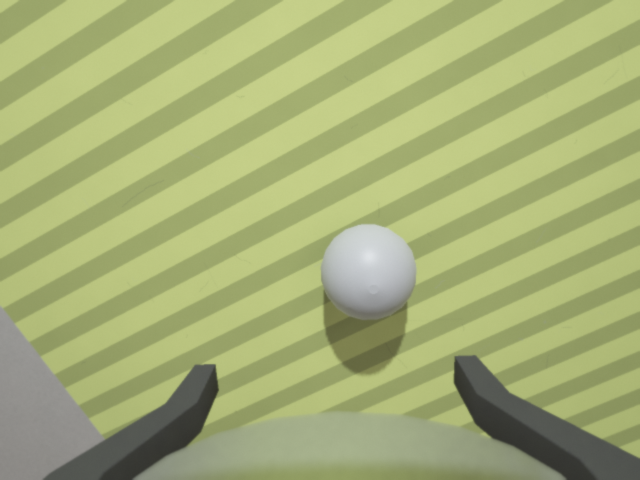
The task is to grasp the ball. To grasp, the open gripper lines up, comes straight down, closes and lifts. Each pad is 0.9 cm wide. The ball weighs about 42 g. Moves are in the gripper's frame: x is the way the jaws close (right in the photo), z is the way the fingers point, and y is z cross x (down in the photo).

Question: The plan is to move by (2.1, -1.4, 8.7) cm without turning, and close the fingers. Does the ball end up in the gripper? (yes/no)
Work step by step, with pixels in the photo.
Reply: Open fingertips: (301, 250) and (443, 244)
Their height above the table: 3.6 cm
Way in: clear.
The fingers overlap it by 1.2 cm from their tips.
They meet a corner or a slope.
That's too steep for friction to hold.
Answer: no
